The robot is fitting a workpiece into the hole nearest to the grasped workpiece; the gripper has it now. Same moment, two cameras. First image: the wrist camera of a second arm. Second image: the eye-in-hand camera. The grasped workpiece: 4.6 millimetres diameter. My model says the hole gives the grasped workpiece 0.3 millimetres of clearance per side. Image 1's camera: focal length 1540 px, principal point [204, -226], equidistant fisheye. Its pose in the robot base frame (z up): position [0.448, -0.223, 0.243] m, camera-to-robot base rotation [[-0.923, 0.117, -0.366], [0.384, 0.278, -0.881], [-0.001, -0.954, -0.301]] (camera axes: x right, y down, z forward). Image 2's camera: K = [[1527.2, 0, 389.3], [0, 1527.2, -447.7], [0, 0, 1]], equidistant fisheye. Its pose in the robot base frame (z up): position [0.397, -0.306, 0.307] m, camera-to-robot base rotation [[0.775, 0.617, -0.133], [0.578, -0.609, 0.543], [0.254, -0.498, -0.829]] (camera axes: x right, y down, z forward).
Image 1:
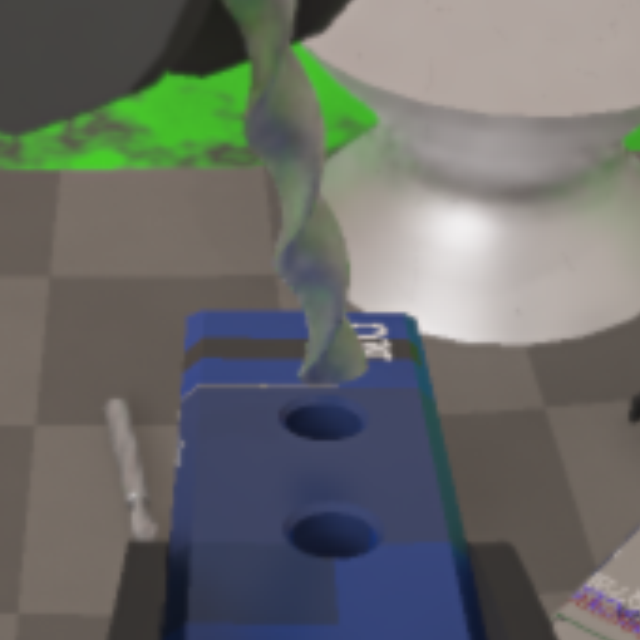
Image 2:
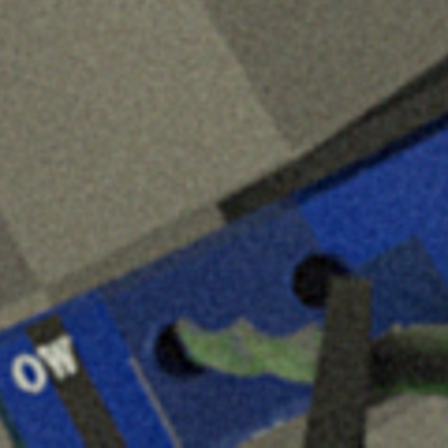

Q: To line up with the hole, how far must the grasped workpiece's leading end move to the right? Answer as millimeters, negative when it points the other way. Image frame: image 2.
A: -1.1

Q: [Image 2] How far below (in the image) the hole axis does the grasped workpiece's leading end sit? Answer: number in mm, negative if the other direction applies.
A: -1.0

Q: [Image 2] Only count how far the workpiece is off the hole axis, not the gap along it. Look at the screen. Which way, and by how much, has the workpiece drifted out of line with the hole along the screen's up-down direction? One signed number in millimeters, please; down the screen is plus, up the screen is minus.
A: -1.0 mm

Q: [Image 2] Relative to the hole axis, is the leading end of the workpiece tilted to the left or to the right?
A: Left

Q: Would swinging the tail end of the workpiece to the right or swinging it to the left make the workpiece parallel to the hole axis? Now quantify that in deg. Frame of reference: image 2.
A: Left, 25°

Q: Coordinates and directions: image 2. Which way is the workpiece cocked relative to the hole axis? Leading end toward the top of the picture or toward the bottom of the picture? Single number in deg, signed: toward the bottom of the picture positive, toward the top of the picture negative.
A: 1
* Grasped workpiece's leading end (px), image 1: [333, 372]
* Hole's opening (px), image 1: [323, 417]
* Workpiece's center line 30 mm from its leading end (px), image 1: [263, 29]
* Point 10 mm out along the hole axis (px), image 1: [330, 287]
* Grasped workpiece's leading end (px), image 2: [193, 341]
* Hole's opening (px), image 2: [181, 350]
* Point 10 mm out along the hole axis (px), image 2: [177, 357]
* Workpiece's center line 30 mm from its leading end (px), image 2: [378, 357]
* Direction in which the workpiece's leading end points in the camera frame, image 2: [-0.51, 0.40, 0.76]
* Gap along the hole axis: 4.4 mm
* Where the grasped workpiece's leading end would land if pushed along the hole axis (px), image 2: [195, 339]
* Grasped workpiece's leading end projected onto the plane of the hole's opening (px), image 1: [330, 428]
